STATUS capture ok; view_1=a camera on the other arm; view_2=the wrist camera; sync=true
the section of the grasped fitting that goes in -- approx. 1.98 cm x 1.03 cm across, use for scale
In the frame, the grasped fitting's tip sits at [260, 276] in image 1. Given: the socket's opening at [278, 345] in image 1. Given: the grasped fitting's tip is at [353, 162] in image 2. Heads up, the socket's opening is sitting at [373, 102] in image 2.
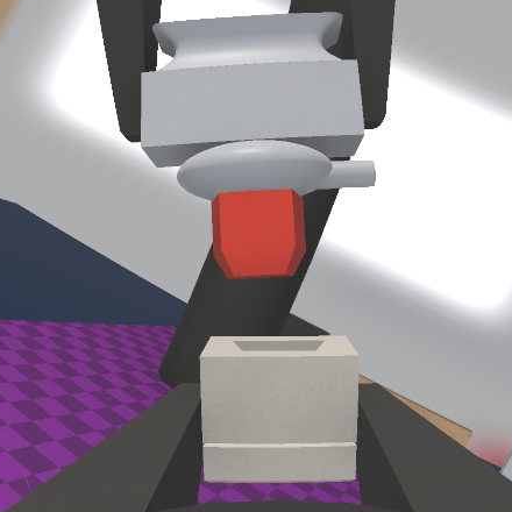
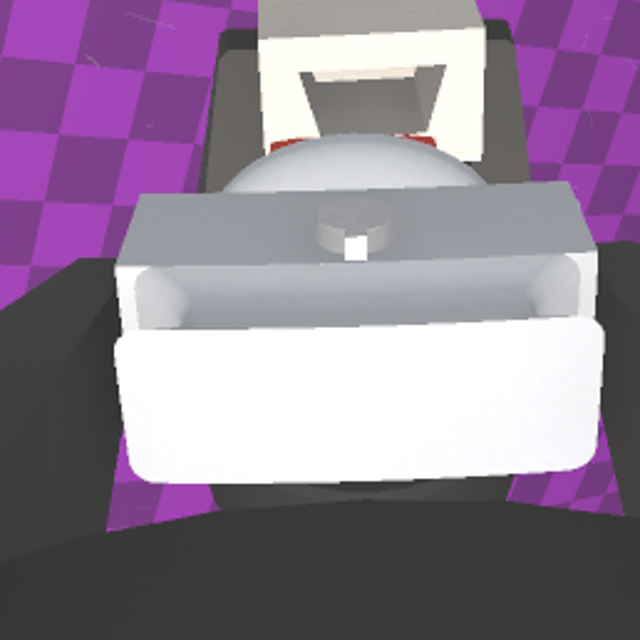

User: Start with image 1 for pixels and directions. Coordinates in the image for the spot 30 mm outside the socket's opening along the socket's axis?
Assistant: [278, 199]
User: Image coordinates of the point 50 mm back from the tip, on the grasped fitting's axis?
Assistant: [249, 50]
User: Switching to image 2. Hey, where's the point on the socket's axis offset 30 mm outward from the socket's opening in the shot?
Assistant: [395, 227]
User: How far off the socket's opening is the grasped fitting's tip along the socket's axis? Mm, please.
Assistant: 14.4 mm
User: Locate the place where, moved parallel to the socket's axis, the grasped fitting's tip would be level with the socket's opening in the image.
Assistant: [346, 107]
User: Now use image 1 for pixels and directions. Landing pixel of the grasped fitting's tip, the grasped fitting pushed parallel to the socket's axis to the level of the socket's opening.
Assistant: [260, 346]
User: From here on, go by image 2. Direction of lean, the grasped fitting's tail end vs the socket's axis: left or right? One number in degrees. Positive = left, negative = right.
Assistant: 2.0
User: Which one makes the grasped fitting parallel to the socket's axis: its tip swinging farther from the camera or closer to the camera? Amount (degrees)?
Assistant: Closer, 9.0 deg
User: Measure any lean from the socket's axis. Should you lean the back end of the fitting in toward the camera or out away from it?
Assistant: away
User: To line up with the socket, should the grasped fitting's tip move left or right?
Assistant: Right
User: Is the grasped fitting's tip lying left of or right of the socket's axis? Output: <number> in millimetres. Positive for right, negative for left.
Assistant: -3.8
